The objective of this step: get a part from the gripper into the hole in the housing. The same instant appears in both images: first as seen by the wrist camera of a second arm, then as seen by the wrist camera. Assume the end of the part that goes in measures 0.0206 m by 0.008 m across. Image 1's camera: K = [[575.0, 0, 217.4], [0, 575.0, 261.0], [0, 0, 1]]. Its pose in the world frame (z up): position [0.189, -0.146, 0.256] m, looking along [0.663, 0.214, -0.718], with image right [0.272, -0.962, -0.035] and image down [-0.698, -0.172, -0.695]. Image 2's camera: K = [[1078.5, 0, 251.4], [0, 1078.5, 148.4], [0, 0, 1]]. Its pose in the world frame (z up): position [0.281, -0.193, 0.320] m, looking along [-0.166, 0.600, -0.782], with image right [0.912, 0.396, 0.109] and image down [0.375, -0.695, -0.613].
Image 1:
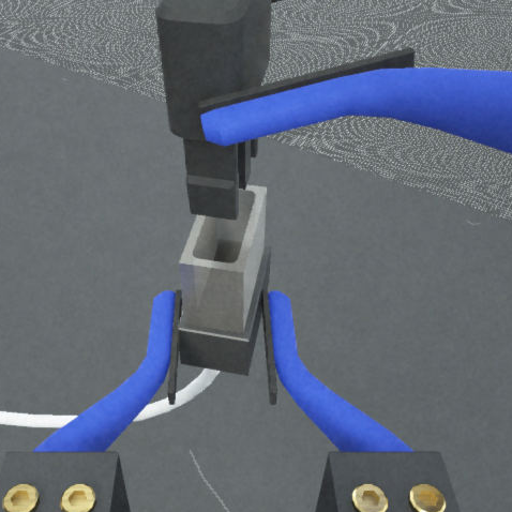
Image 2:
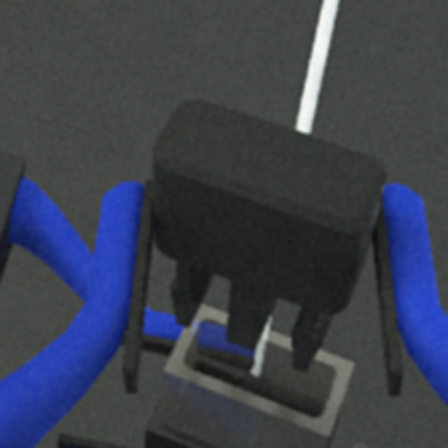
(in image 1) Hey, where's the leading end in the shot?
[225, 180]
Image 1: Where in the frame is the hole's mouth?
[225, 222]
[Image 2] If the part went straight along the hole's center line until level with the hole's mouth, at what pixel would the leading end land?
[242, 364]
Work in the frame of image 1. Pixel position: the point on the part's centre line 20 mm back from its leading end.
[222, 79]
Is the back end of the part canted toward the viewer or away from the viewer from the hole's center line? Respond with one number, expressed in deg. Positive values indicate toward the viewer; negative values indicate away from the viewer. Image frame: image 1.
3.1
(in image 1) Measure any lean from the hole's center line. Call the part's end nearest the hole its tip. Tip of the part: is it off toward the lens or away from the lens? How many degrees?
Away from the lens, 3.1°
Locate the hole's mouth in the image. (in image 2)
[260, 366]
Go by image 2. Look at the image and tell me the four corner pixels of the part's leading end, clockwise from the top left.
[198, 276], [326, 323], [306, 373], [175, 323]
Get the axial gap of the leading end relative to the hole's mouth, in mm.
12.3
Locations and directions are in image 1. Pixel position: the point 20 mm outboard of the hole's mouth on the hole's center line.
[224, 134]
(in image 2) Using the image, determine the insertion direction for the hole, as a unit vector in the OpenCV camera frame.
[-0.11, 0.60, 0.79]
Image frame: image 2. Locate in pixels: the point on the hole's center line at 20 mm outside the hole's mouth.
[278, 296]
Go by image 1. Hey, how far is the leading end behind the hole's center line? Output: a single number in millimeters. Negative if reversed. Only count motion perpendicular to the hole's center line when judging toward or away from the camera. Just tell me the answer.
-2.6
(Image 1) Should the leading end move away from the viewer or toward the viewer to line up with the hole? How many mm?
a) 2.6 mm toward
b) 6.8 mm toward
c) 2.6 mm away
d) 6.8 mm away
c
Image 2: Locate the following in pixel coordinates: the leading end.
[251, 323]
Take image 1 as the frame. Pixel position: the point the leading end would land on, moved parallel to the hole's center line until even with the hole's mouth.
[226, 231]
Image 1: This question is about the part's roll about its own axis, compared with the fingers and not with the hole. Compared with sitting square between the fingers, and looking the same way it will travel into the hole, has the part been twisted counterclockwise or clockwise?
clockwise
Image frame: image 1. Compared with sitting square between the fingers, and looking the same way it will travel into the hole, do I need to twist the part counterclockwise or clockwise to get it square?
counterclockwise
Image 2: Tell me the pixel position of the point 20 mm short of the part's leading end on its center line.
[260, 239]
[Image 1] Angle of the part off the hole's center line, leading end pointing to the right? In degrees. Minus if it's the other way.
0.8
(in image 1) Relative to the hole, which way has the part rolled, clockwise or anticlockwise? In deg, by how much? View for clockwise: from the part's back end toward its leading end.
1.1° clockwise
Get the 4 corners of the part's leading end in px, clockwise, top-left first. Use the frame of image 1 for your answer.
[216, 145], [258, 151], [236, 220], [189, 213]
